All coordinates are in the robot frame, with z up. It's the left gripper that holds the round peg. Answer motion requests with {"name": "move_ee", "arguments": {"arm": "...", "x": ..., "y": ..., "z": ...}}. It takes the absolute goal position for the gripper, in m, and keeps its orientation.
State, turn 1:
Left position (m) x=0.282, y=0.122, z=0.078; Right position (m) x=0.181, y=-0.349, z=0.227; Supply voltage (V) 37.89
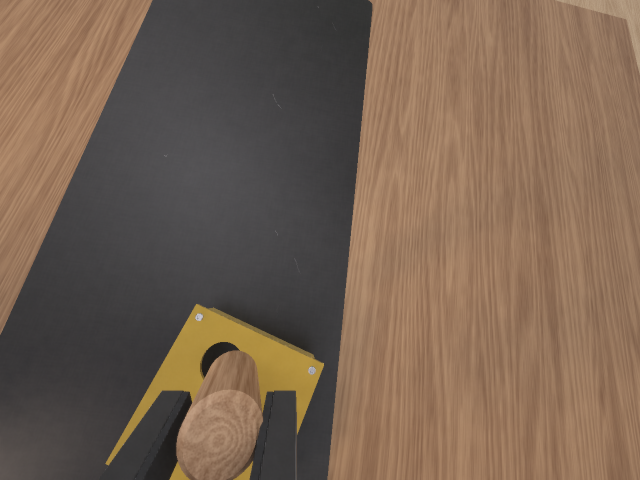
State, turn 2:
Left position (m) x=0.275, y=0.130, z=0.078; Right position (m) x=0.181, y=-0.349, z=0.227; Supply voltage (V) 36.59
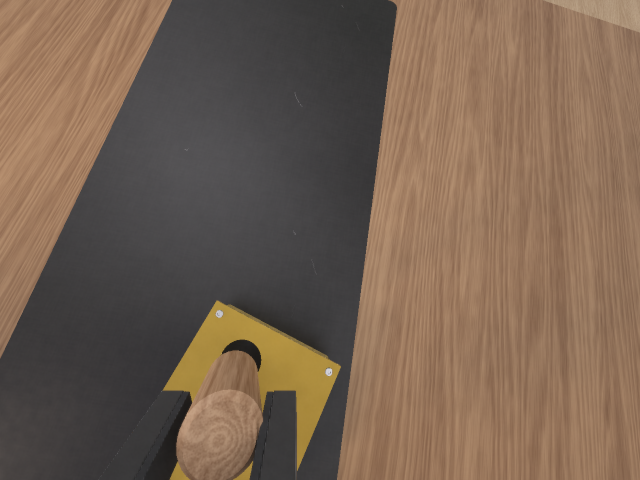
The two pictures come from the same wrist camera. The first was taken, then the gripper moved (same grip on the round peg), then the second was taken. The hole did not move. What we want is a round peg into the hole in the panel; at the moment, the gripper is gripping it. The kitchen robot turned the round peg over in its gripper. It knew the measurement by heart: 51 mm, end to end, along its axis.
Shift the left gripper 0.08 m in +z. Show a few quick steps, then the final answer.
Now at x=0.275, y=0.130, z=0.078
Move by x=0.000, y=0.000, z=0.080
x: 0.275 + 0.000 = 0.275
y: 0.130 + 0.000 = 0.130
z: 0.078 + 0.080 = 0.158
Answer: {"name": "move_ee", "arguments": {"arm": "left", "x": 0.275, "y": 0.130, "z": 0.158}}

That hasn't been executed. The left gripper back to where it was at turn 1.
{"name": "move_ee", "arguments": {"arm": "left", "x": 0.282, "y": 0.122, "z": 0.078}}
